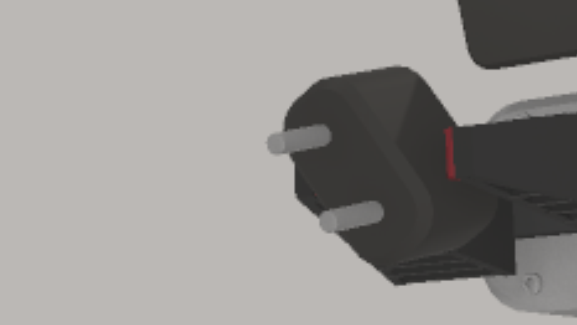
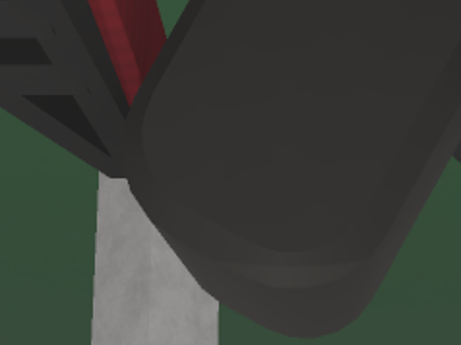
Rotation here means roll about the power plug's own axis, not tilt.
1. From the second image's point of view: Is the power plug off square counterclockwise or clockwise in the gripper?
clockwise
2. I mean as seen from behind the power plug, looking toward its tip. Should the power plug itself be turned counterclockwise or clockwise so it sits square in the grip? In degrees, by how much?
counterclockwise, 28.9°
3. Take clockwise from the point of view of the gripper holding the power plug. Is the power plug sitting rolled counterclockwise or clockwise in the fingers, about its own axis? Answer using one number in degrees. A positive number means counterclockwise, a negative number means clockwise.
-28.9
